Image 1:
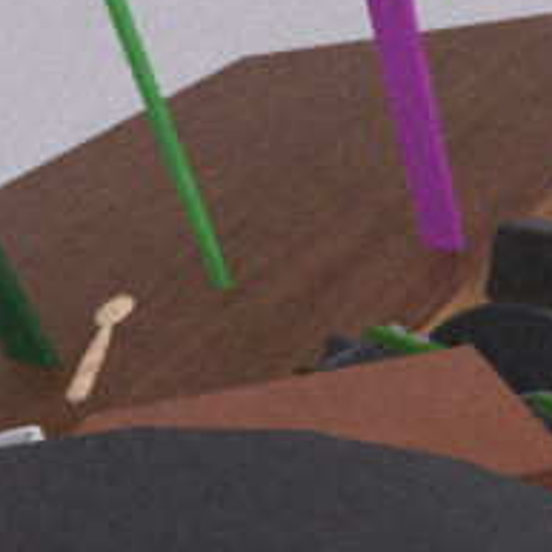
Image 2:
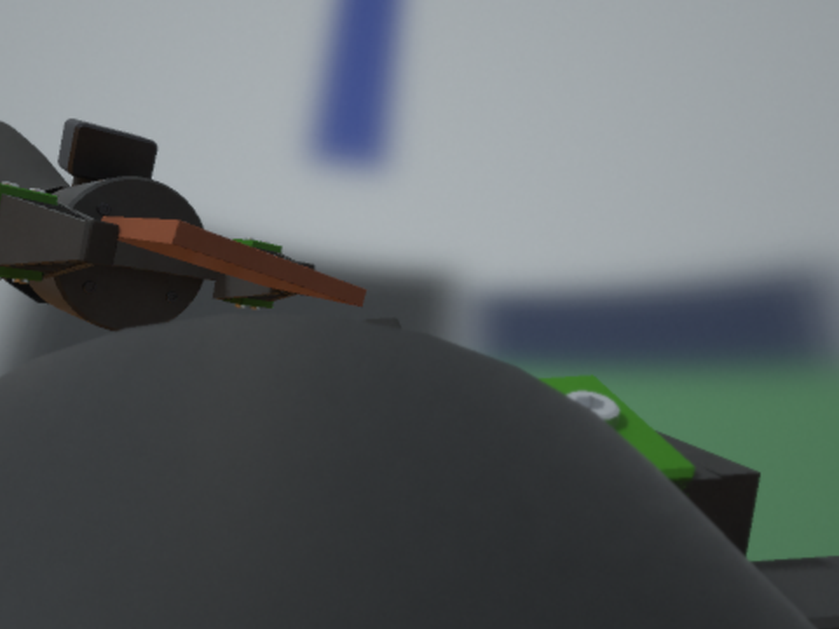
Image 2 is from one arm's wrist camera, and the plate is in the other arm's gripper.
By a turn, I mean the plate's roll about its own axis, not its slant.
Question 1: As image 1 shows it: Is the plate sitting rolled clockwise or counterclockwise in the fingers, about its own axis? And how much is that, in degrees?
7° counterclockwise
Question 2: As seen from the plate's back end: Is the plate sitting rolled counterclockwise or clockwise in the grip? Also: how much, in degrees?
7° counterclockwise
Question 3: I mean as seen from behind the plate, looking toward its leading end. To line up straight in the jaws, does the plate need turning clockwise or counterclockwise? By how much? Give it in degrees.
7° clockwise
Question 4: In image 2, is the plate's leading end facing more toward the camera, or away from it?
Toward
